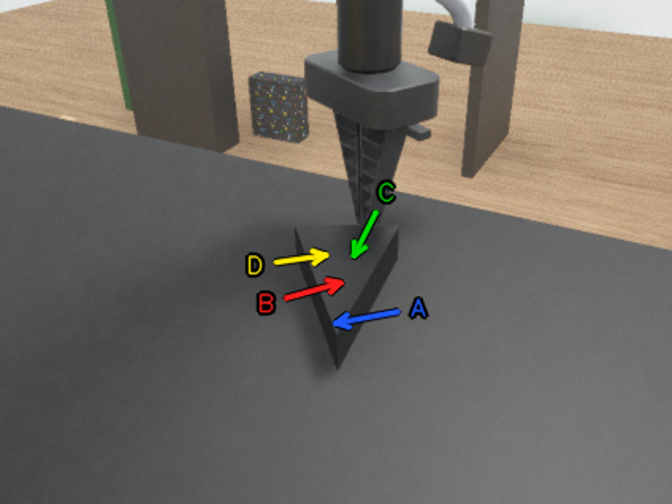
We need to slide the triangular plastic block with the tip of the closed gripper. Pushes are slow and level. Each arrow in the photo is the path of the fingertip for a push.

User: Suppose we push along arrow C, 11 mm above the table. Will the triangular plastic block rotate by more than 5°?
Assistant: No.
